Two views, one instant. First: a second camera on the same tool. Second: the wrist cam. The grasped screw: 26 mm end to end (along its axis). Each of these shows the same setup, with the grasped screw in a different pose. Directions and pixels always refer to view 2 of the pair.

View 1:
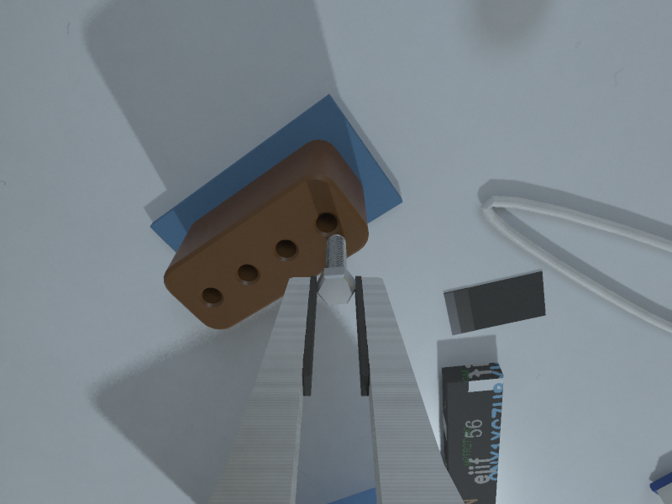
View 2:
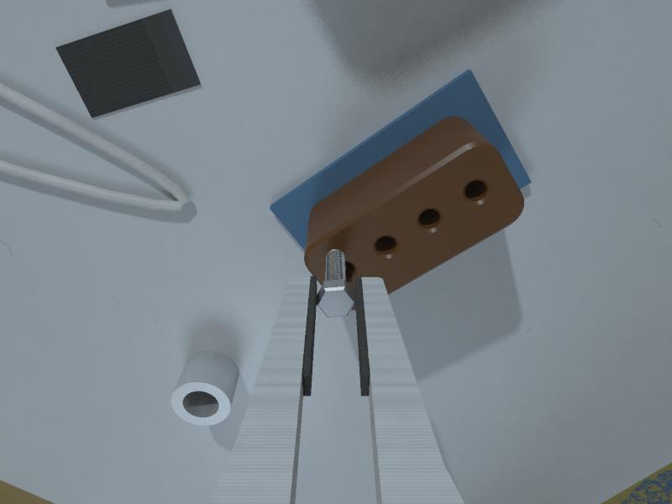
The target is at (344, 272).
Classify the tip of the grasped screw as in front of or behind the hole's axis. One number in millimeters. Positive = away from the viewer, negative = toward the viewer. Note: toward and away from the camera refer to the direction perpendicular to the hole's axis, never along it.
-5.9
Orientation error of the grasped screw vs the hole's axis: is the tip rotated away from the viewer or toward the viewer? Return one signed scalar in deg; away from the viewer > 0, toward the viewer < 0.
0
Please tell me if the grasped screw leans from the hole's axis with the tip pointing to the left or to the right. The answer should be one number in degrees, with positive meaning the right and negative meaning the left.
0
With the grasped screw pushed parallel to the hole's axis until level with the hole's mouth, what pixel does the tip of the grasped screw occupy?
(335, 255)

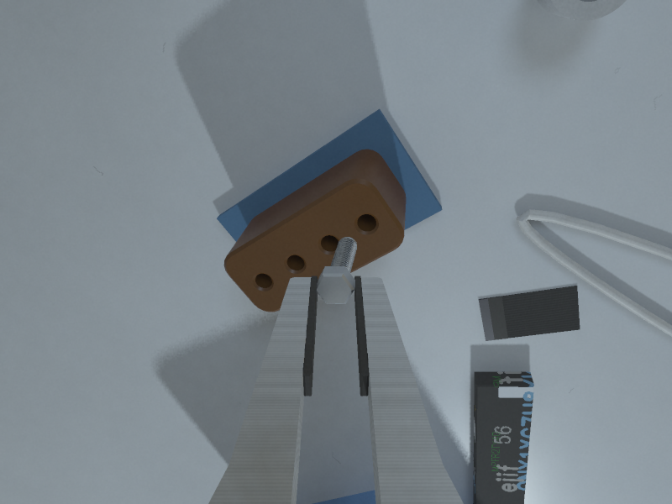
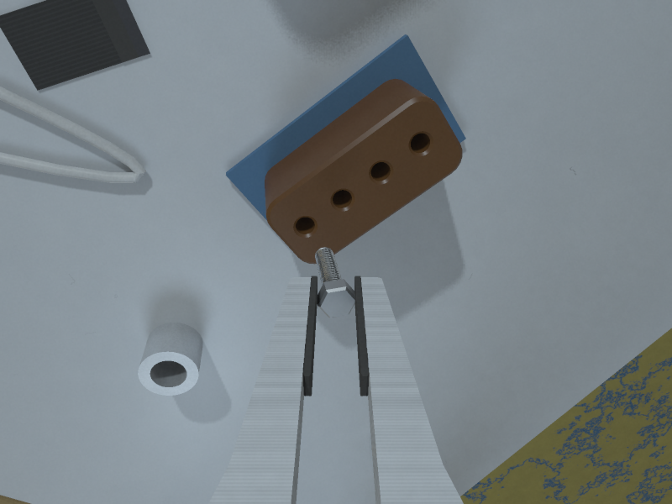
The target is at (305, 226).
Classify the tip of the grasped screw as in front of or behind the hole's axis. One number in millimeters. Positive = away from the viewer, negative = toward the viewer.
+2.0
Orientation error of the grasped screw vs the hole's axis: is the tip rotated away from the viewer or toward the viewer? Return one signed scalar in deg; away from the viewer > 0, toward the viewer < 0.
-1
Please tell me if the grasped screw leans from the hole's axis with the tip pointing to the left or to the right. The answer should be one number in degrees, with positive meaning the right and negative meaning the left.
-1
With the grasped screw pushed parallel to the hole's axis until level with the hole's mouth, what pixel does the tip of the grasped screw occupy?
(317, 229)

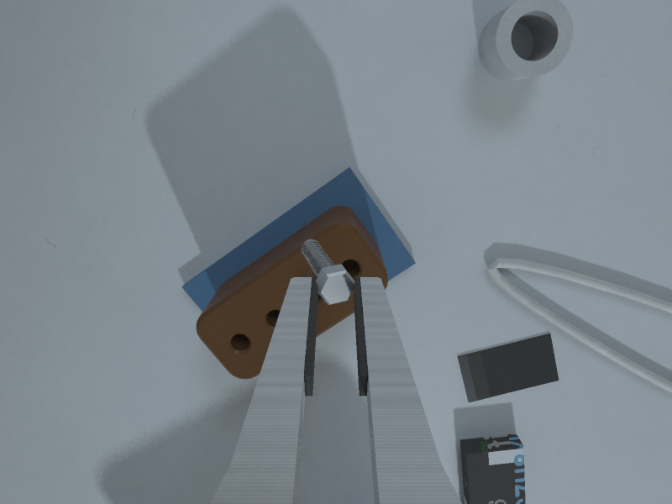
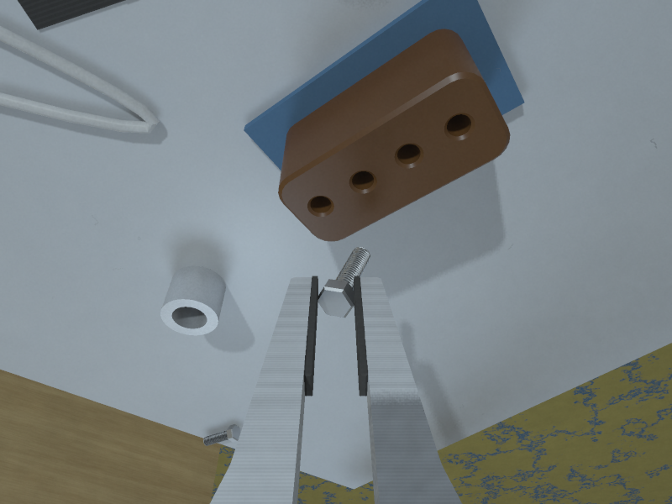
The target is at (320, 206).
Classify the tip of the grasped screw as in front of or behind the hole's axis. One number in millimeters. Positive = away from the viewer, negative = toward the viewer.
+10.6
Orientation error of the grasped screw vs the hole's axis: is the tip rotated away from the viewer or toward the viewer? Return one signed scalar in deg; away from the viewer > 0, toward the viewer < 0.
+11
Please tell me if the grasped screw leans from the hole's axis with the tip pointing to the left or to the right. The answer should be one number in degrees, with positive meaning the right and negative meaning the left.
+19
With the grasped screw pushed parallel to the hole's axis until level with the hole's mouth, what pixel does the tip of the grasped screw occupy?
(360, 232)

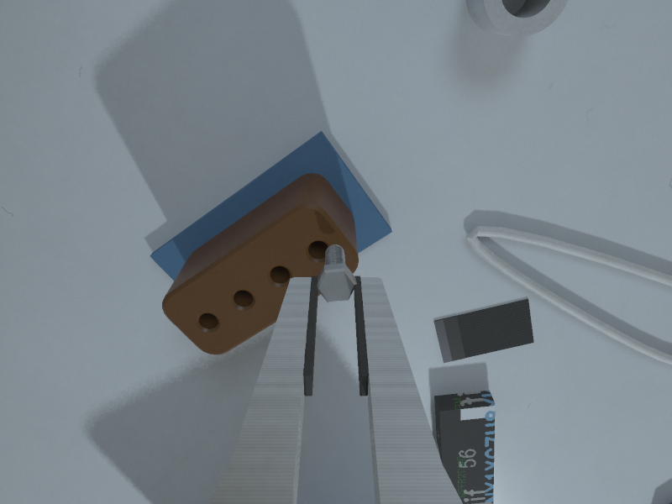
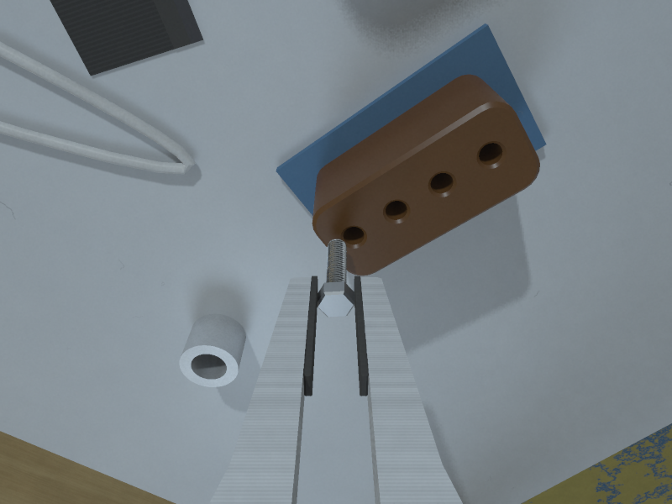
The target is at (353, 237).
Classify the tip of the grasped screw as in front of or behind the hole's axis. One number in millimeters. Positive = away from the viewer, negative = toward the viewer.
+0.9
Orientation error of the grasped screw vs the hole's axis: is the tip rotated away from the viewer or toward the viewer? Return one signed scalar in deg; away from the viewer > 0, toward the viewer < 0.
-6
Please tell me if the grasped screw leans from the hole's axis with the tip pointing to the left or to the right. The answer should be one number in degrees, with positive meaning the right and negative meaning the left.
+1
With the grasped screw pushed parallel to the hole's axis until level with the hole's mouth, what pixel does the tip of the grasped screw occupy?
(337, 240)

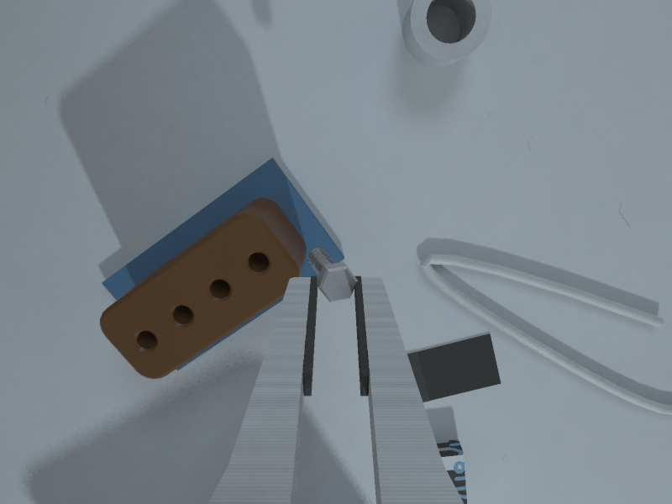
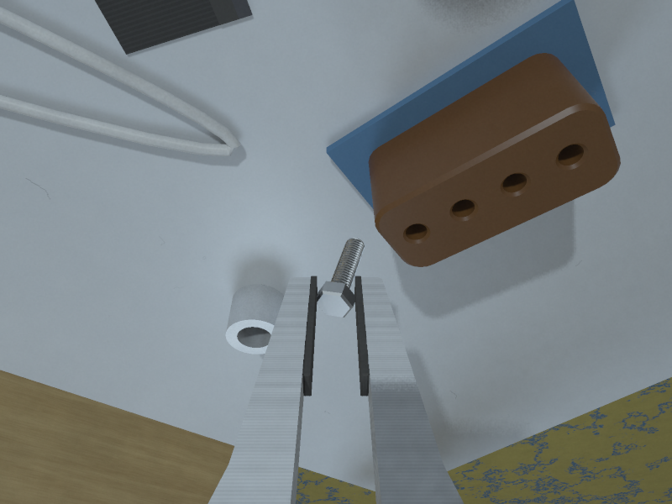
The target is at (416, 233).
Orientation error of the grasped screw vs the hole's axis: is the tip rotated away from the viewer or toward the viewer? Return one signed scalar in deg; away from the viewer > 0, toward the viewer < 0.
+4
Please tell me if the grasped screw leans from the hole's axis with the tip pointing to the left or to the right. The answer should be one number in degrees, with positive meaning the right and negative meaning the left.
+15
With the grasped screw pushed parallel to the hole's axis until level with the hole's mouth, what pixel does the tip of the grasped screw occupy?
(355, 240)
